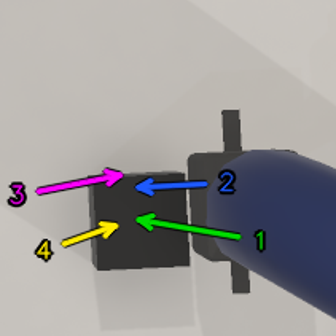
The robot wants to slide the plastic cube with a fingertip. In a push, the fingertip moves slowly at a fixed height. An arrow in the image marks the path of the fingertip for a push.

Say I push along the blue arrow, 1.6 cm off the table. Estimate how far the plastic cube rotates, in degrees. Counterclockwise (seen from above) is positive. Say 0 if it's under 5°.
24
